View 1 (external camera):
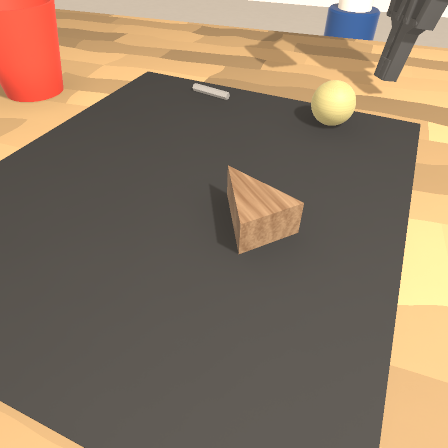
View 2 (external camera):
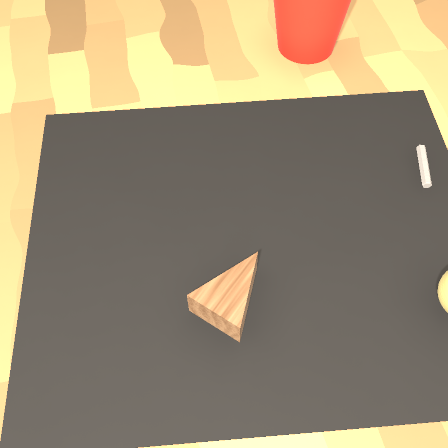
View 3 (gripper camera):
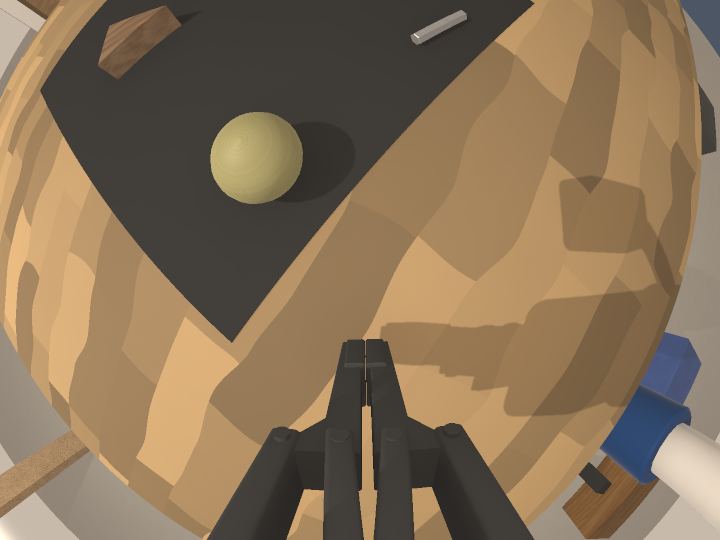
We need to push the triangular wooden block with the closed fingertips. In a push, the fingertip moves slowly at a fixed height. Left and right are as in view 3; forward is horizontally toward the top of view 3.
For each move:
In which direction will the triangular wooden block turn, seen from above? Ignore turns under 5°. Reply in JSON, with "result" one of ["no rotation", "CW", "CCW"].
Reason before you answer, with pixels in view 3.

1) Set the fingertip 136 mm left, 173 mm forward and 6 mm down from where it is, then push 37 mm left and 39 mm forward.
Center of mass: [131, 39]
Path: [155, 65] to [132, 41]
The line of the push goes through the center of mass.
That leaves almost no lever to turn it.
Answer: {"result": "no rotation"}
